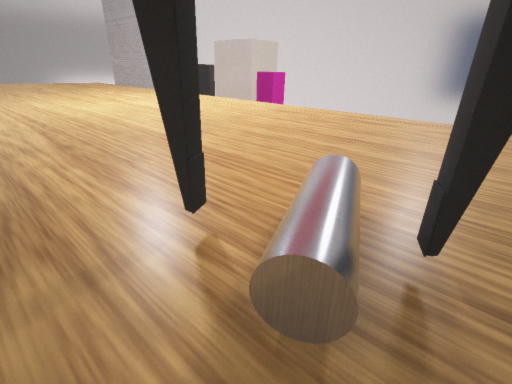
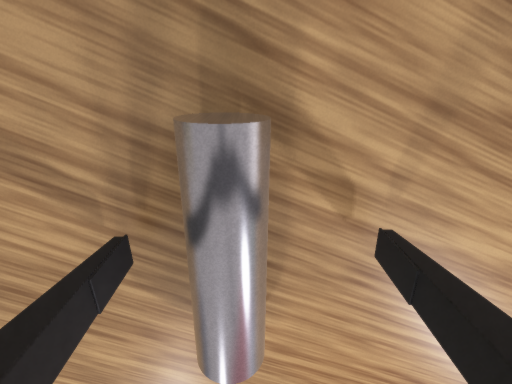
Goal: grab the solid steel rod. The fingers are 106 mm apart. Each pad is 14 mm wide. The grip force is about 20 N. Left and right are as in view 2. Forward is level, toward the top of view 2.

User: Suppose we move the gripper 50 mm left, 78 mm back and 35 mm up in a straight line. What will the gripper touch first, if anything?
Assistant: Nothing
